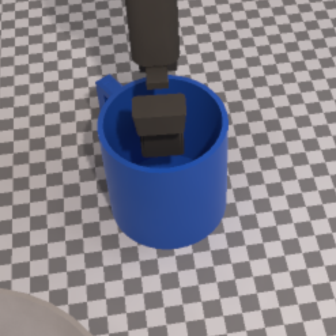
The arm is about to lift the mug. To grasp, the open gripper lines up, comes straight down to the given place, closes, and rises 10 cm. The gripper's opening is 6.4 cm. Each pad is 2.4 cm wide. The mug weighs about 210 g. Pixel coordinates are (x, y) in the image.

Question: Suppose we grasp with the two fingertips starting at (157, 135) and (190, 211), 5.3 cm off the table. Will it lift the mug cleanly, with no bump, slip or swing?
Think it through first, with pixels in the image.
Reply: Way in: clear.
The fingers overlap it by 3.0 cm from their tips.
Width at the pads: 0.5 cm
Once gripped, the pads press on it about 5° from head-on.
Weight: about 210 g
Center of mass: (161, 163), 4.3 cm horizontally from the middle of where it's gripped
The pads can hold that.
Answer: Yes.
